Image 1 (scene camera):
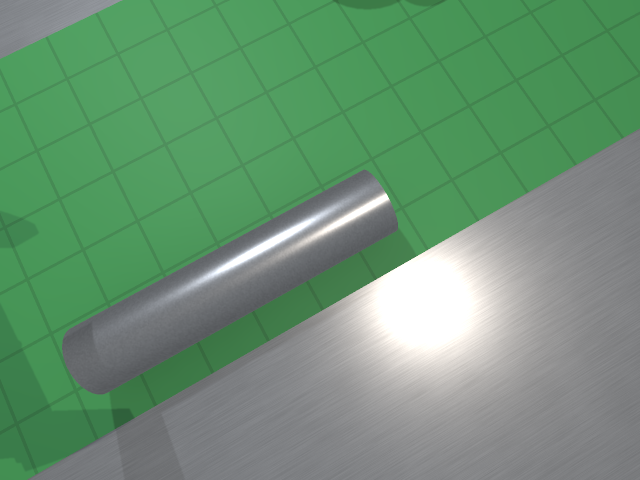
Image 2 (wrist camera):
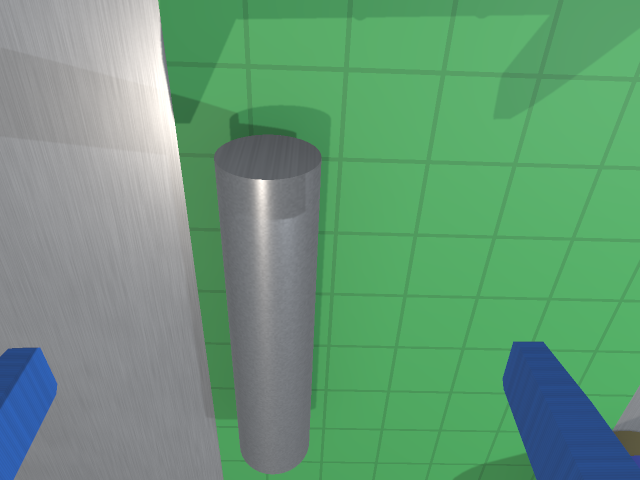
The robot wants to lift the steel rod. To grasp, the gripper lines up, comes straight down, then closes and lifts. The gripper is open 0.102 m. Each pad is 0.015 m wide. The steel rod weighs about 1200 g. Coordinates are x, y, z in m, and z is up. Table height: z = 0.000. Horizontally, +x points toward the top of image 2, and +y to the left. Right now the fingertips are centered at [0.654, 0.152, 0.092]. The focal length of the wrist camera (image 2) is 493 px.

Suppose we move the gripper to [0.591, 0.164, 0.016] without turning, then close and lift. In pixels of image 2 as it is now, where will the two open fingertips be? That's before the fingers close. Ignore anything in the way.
[149, 326] and [391, 323]

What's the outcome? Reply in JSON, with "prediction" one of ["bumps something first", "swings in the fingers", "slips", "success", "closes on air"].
{"prediction": "success"}
